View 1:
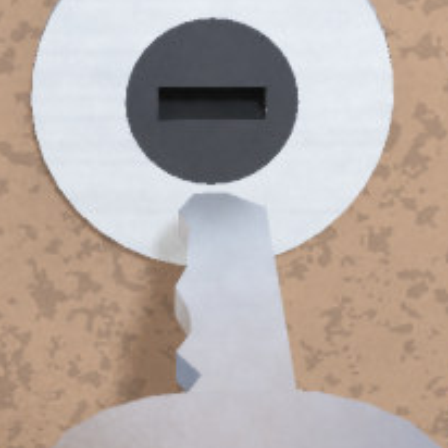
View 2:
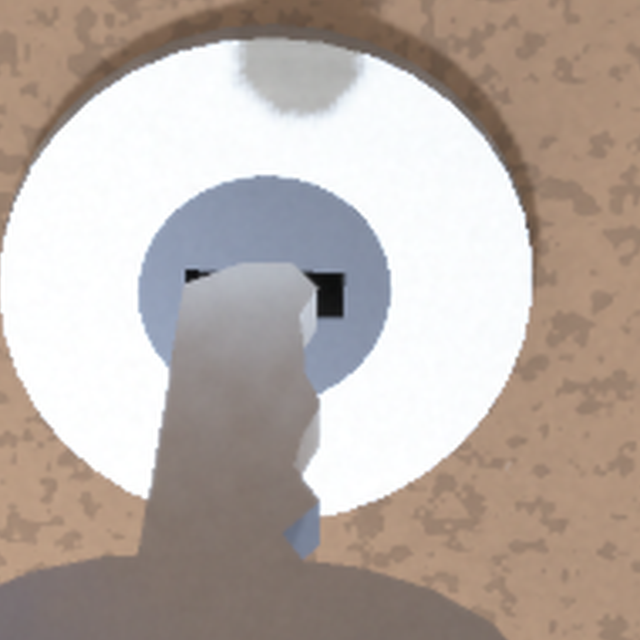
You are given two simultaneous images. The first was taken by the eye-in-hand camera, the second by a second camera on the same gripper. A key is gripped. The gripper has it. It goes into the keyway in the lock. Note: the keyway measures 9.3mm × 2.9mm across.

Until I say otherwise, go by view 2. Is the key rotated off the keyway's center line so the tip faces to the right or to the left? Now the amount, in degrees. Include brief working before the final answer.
Tip at (268, 283)
30 mm back along its center line: (234, 565)
If it were straight, that would be at (269, 574)
The difference has a component of 34.2 px to the left
At about 21.67 px/mm, that's 34.2 / 21.67 = 1.6 mm
Its rear end leans asin(1.6 / 30) = 3° that way, so its tip points to the right
Final answer: 3 degrees right
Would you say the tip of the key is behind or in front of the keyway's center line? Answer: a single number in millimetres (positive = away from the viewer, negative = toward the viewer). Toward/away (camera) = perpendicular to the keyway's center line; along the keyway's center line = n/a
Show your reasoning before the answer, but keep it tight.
View 2: tip at (268, 283), keyway at (264, 294)
View 1: tip at (210, 206), keyway at (211, 103)
Let g be the gap along the axis, d the offset away from view 2's camera, and s the offset to the right in view 2
s ≈ 0.2 mm
In view 2 it looks -0.5 mm out along the axis: 0.44 g + 0.9 d = -0.5
In view 1 it looks 8.3 mm out along the axis: 0.38 g - 0.93 d + 0.03 s = 8.3
Solving: g = 9.3 mm, d = -5.1 mm
Final answer: -5.1
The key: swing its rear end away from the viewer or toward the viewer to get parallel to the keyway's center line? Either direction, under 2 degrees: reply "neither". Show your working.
Tip at (268, 283)
30 mm back along its center line: (234, 565)
If it were straight, that would be at (269, 574)
The difference has a component of 8.8 px toward the viewer
At about 18.45 px/mm, that's 8.8 / 18.45 = 0.5 mm
Its rear end leans asin(0.5 / 30) = 1° that way, so its tip points away from the viewer
Final answer: neither
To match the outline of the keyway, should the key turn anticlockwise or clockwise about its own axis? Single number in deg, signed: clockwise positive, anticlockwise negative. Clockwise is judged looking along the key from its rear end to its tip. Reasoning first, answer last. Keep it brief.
Across its tip, its midline runs from (243, 283) to (292, 284)
Matched to the keyway, that would run from (243, 282) to (292, 284)
So it's rolled about 0°
Final answer: 0
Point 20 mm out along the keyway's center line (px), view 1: (211, 204)
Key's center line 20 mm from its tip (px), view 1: (223, 326)
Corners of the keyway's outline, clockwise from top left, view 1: (157, 86), (266, 86), (265, 119), (157, 119)
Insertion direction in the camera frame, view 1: [0.04, -0.61, 0.79]
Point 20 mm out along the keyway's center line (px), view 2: (264, 465)
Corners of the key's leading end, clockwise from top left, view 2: (244, 262), (293, 263), (291, 305), (243, 303)
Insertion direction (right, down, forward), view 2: [0.06, -0.60, 0.80]
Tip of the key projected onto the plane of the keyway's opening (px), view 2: (267, 211)
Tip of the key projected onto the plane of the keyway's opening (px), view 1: (210, 160)
